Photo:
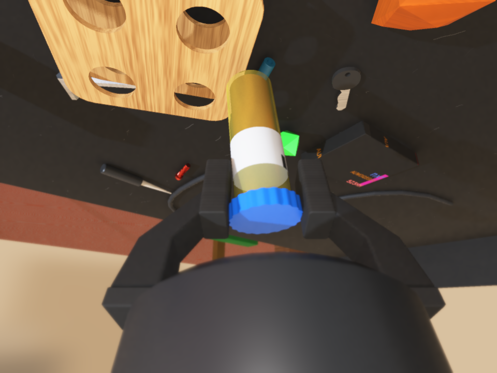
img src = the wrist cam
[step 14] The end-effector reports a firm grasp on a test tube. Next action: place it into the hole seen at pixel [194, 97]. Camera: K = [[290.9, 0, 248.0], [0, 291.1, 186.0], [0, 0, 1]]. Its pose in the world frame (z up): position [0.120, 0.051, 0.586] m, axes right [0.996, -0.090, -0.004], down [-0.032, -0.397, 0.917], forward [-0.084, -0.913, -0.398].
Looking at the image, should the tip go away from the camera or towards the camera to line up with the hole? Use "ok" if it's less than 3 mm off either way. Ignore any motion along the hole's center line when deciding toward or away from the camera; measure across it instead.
away
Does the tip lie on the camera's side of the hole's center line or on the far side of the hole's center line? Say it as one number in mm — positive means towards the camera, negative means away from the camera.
25.5
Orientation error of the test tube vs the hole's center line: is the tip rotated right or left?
left
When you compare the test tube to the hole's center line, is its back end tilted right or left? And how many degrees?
right, 5°
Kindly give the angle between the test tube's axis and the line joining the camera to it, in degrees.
42°
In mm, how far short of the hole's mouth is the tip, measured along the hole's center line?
11.3 mm
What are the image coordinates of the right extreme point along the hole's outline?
x=215, y=99
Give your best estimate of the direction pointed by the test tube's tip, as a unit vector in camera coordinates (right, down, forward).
[-0.09, -0.87, 0.49]
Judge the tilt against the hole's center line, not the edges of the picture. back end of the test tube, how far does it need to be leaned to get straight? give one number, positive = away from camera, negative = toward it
+7°
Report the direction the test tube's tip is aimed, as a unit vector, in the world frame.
[-0.10, -0.09, -0.99]
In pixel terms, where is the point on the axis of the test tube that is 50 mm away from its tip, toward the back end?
x=258, y=161
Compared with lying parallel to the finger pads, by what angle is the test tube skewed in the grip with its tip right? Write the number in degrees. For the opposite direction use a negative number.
-5
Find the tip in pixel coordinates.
x=248, y=87
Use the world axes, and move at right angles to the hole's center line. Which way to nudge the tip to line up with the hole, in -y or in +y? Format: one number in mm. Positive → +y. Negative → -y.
-18.1
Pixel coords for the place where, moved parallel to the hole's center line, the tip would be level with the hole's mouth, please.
x=248, y=72
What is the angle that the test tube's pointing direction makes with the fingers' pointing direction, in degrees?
17°
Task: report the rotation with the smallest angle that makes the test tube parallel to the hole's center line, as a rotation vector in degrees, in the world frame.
[5, -6, 0]
